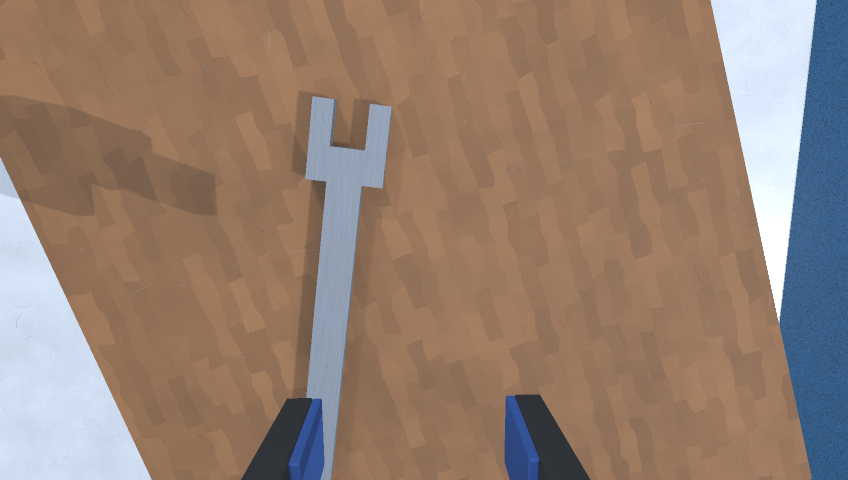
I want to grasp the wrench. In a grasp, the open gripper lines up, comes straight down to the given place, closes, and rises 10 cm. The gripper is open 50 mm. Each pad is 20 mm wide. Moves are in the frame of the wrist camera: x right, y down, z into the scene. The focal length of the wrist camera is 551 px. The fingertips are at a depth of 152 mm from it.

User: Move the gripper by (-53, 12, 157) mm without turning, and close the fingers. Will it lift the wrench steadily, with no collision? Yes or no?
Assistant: Yes
